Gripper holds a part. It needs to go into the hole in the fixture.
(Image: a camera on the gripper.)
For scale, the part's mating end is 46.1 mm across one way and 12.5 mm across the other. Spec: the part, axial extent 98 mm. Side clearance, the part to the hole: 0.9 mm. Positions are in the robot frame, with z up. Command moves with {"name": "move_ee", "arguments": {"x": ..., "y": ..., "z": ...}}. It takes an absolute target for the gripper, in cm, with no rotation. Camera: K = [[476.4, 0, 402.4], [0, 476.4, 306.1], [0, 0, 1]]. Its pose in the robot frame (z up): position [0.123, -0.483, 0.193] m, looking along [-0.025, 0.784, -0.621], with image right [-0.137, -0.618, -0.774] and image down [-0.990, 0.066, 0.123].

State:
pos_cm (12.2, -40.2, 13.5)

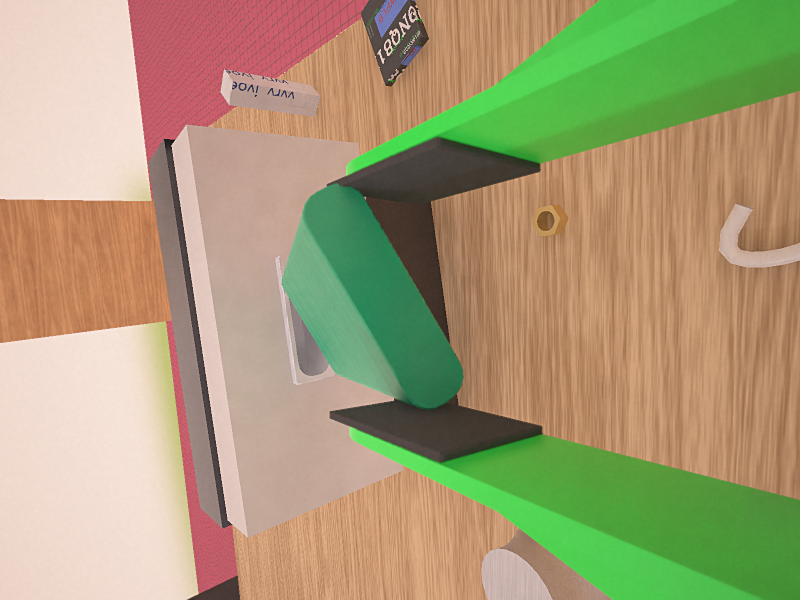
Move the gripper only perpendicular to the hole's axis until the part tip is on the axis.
{"name": "move_ee", "arguments": {"x": 12.4, "y": -40.2, "z": 13.3}}
